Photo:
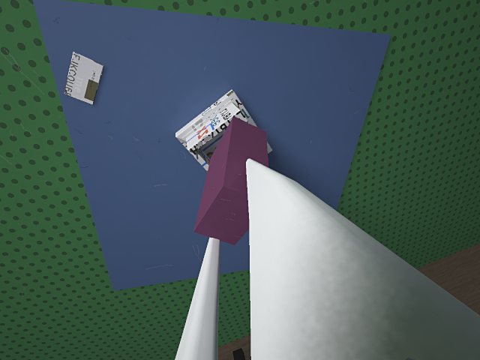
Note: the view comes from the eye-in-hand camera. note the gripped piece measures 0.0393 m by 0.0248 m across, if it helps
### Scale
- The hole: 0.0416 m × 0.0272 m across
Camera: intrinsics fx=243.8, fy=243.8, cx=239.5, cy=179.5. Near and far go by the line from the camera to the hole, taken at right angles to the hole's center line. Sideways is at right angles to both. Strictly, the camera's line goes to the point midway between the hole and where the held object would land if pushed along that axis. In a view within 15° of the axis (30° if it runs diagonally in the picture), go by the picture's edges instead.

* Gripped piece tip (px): (237, 145)

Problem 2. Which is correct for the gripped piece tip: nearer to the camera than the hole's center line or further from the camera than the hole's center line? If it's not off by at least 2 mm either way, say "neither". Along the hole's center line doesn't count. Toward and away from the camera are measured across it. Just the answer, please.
Nearer

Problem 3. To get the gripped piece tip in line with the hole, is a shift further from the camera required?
Yes
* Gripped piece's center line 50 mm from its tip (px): (231, 195)
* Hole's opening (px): (227, 147)
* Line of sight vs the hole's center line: 24°

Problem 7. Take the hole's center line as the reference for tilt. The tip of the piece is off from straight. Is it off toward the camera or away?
toward

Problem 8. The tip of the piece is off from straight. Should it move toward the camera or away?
away
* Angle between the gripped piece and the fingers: 18°

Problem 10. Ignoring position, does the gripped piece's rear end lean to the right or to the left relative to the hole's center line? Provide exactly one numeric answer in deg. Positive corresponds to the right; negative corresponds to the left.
-20

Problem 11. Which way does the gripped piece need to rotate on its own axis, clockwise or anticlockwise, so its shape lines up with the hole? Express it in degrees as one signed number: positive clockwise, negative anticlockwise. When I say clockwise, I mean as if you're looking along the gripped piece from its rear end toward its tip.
30

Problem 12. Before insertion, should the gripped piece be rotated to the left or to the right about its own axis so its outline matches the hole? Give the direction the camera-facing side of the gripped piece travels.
Right
